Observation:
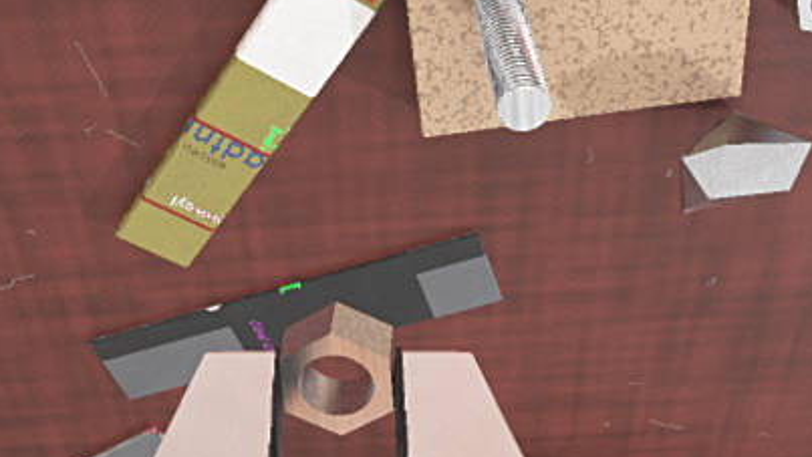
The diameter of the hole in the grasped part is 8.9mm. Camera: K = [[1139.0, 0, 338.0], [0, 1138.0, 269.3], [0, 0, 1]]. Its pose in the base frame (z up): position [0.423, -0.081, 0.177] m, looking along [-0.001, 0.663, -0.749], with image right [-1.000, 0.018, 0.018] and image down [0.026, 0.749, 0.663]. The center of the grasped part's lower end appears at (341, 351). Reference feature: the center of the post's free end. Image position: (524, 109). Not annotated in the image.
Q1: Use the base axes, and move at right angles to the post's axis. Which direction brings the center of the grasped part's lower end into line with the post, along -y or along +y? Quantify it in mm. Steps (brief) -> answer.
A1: Move right ≈ 27.9 mm, along [-0.99, -0.14, 0.00]
Move to the far side ≈ -3.2 mm, along [-0.14, 0.99, 0.00]
y: 27.9 × -0.14 + -3.2 × 0.99 = -7.1 mm
=> -y, 7.1 mm
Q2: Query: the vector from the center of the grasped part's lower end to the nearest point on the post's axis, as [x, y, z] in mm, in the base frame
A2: [-27.1, -7.2, 0.0]
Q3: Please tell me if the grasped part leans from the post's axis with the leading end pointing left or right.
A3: right
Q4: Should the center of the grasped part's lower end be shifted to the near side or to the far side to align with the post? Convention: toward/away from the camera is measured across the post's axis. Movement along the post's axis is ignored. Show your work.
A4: Leading end at (341, 351), post at (524, 109)
Gap along the axis ≈ 40.3 mm
Pushed straight on, it lands at (336, 155)
Its miss has a component of 17.9 px to the far side
Scale that way ≈ 5.67 px/mm
Offset = 17.9 / 5.67 = 3.2 mm
=> near side
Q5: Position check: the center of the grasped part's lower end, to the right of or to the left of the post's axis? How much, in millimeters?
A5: left, 27.9 mm
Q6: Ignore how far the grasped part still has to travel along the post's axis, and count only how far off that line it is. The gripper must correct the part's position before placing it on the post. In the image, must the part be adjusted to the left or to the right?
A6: To the right
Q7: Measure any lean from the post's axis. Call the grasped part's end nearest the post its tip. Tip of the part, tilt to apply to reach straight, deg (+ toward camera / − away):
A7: 10°
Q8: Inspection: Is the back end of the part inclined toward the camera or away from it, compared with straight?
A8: The back end is inclined 10° toward the camera.
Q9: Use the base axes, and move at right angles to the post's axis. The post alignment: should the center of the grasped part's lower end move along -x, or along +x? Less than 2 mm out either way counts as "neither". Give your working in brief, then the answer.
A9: Move right ≈ 27.9 mm, along [-0.99, -0.14, 0.00]
Move to the far side ≈ -3.2 mm, along [-0.14, 0.99, 0.00]
x: 27.9 × -0.99 + -3.2 × -0.14 = -27.2 mm
=> -x
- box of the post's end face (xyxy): [497, 86, 551, 131]
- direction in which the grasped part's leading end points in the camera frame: [0.09, -0.53, 0.84]
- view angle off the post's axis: 35°
